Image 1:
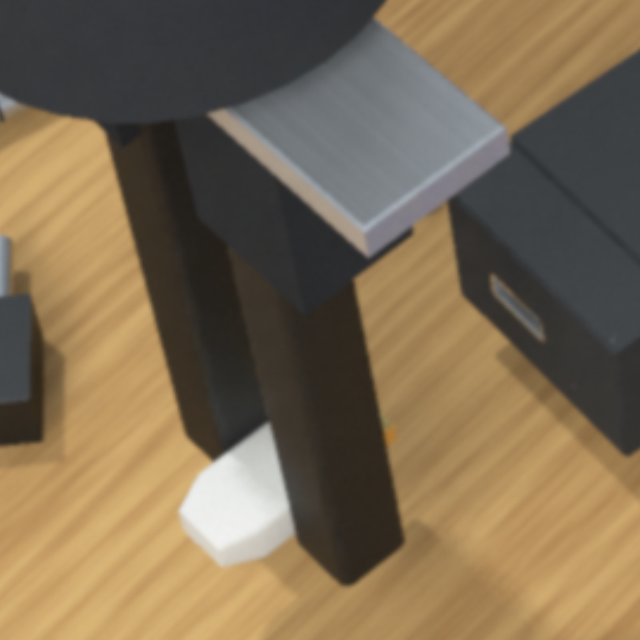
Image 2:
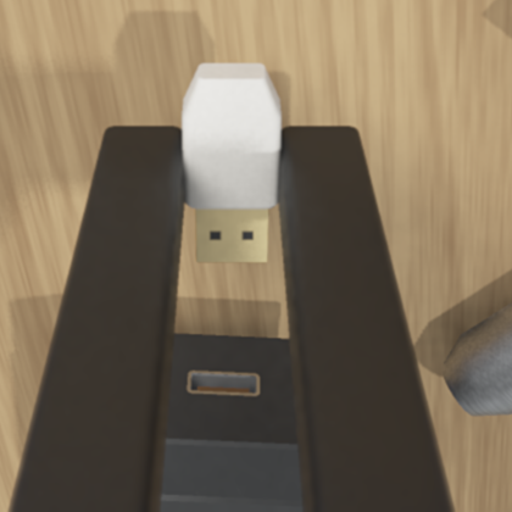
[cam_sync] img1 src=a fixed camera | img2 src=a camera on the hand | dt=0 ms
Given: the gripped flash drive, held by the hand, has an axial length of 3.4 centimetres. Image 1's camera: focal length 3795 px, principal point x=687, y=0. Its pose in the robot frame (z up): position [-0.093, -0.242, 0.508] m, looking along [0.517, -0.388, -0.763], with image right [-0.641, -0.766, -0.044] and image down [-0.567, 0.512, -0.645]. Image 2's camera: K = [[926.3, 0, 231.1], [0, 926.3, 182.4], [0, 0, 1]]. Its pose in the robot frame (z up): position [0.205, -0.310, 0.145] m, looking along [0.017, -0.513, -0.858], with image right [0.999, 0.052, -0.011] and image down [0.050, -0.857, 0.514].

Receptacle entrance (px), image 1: x=517, y=307
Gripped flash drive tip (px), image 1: x=371, y=408
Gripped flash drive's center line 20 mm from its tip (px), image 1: x=272, y=484
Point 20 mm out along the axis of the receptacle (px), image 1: x=417, y=376
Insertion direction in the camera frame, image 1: [0.77, -0.51, 0.39]
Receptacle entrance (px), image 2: x=223, y=383
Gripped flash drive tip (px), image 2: x=231, y=255
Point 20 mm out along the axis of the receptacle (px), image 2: x=229, y=297
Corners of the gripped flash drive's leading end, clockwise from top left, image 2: x=196, y=248, x=266, y=248, x=267, y=263, x=195, y=263
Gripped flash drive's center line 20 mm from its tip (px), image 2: x=231, y=152
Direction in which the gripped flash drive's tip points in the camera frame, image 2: [0.00, 0.86, 0.52]
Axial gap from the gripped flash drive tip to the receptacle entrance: 29.0 mm
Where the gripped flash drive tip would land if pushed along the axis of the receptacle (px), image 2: x=223, y=383
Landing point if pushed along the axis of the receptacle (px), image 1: x=517, y=307
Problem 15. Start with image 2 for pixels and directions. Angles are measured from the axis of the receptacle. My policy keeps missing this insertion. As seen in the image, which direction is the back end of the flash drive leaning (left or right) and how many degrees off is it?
Left, 3 degrees
